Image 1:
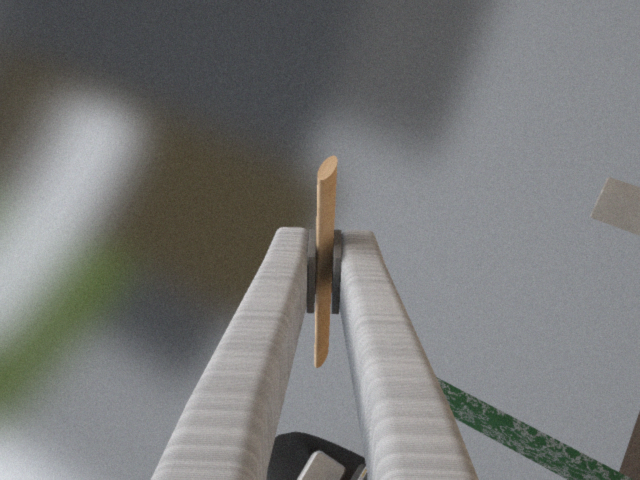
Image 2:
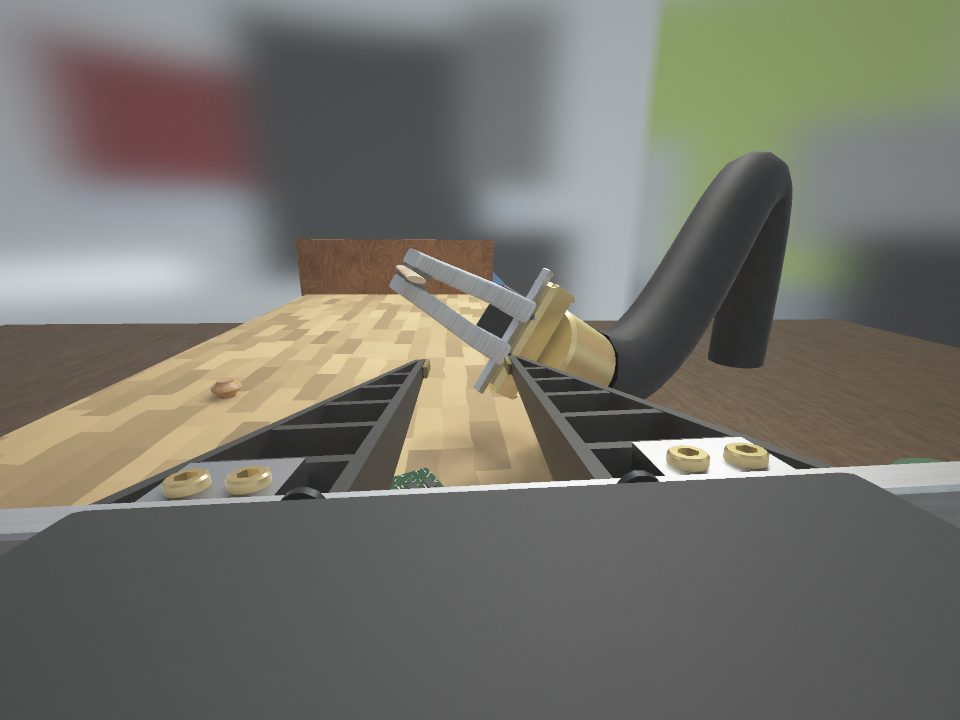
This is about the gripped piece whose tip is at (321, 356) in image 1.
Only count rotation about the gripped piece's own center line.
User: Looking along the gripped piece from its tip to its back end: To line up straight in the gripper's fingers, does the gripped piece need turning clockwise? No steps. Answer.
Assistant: yes
